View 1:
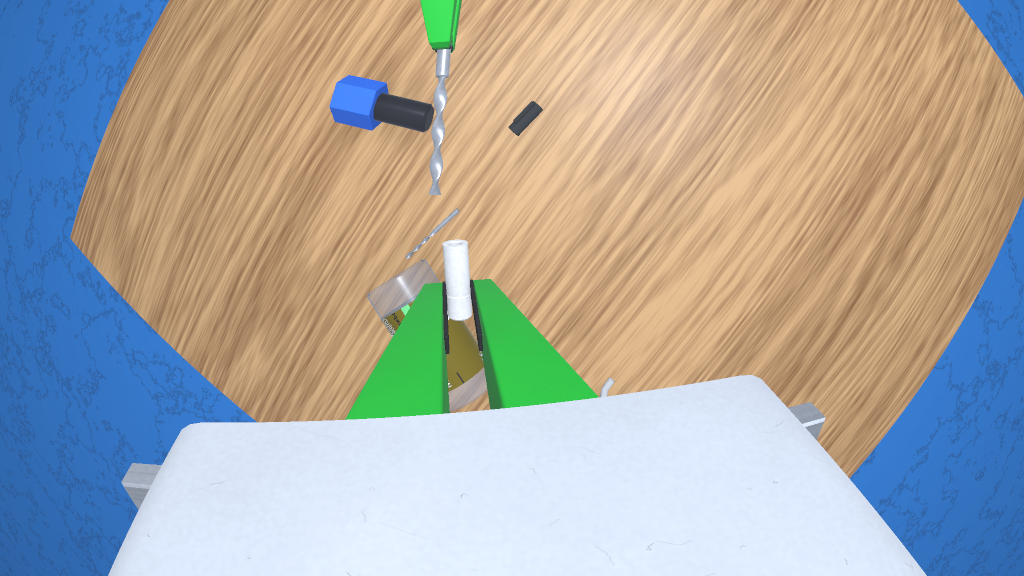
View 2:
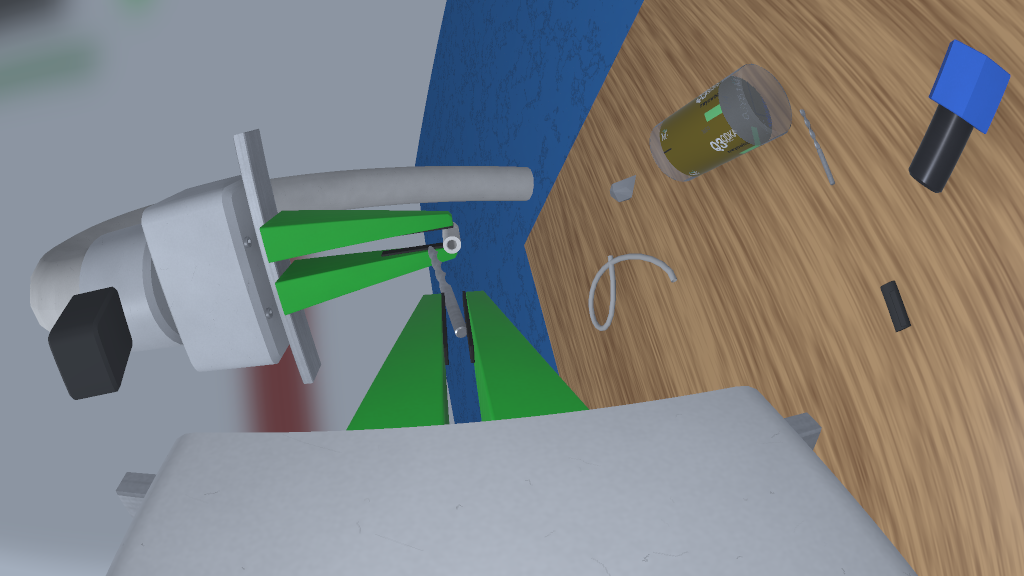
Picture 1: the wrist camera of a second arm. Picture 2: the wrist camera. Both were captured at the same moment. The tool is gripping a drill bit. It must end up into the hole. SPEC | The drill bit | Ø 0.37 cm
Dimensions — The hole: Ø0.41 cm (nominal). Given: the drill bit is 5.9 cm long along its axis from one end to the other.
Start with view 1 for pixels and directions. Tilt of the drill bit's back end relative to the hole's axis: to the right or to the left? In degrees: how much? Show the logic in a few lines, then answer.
Leading end at (434, 194)
30 mm back along its center line: (441, 85)
If it were straight, that would be at (428, 84)
The difference has a component of 12.4 px to the right
At about 3.76 px/mm, that's 12.4 / 3.76 = 3.3 mm
Its back end leans asin(3.3 / 30) = 6° that way, so its leading end points to the left
So: 6° right
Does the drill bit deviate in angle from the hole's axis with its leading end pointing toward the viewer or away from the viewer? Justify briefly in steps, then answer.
If it were straight, the drill bit would be seen about 80° from end-on
It's seen about 87° from end-on
Its back end leans 87 - 80 = 7° away from the viewer, so its leading end points toward the viewer
So: toward
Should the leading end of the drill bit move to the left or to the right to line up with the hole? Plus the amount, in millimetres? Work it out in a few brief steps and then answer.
Leading end at (434, 194), hole at (455, 243)
Gap along the axis ≈ 16.4 mm
Pushed straight in, it lands at (438, 251)
Its miss has a component of 16.8 px to the left
Scale that way ≈ 3.46 px/mm
Offset = 16.8 / 3.46 = 4.9 mm
So: 4.9 mm right
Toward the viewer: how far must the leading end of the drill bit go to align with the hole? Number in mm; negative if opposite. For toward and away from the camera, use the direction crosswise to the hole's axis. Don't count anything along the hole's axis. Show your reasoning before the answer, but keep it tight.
View 1: leading end at (434, 194), hole at (455, 243)
View 2: leading end at (431, 249), hole at (452, 245)
Let g be the gap along the axis, d the offset away from view 1's camera, and s the offset to the right in view 1
s ≈ -4.8 mm
In view 1 it looks 13.6 mm out along the axis: 0.96 g + 0.28 d = 13.6
In view 2 it looks -7.9 mm across the axis (right is positive): 1.0 d + 0.06 s = -7.9
Solving: g = 16.4 mm, d = -7.6 mm
So: -7.6
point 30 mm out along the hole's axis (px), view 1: (449, 141)
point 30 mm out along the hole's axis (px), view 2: (454, 270)
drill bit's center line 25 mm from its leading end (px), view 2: (442, 278)
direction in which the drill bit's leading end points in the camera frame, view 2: [-0.28, -0.46, 0.84]
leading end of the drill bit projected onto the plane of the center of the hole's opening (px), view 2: (432, 237)
